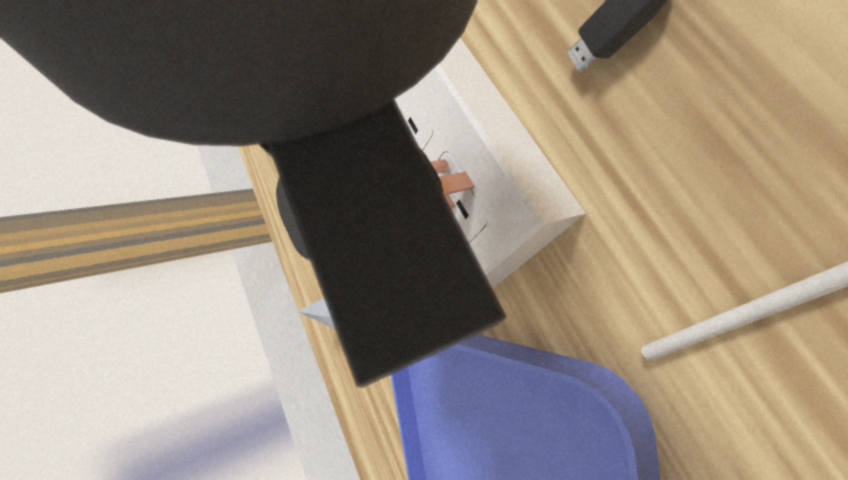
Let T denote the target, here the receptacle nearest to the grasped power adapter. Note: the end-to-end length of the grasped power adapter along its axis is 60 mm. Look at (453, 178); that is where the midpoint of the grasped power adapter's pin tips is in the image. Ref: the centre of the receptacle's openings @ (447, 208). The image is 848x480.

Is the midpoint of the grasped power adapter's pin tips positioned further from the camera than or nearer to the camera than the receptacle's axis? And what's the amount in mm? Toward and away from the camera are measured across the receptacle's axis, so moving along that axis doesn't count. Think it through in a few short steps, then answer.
Tip at (453, 178), receptacle at (447, 208)
Gap along the axis ≈ 0.8 mm
Pushed straight in, it lands at (454, 178)
Its miss has a component of 11.7 px nearer to the camera
Scale that way ≈ 1.79 px/mm
Offset = 11.7 / 1.79 = 6.5 mm
=> Nearer, 6.5 mm

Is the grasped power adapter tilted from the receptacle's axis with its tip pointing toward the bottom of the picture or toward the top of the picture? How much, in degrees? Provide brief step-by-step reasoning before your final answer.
Tip at (453, 178)
10 mm back along its center line: (432, 183)
If it were straight, that would be at (431, 181)
The difference has a component of 1.7 px toward the bottom of the picture
At about 2.92 px/mm, that's 1.7 / 2.92 = 0.6 mm
Its back end leans asin(0.6 / 10) = 3° that way, so its tip points toward the top of the picture
=> Up, 3 degrees

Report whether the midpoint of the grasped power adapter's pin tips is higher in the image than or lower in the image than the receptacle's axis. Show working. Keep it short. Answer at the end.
Tip at (453, 178), receptacle at (447, 208)
Gap along the axis ≈ 0.8 mm
Pushed straight in, it lands at (454, 178)
Its miss has a component of 28.1 px toward the top of the picture
Scale that way ≈ 2.74 px/mm
Offset = 28.1 / 2.74 = 10.3 mm
=> Higher
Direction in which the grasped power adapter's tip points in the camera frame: [0.76, -0.23, 0.61]
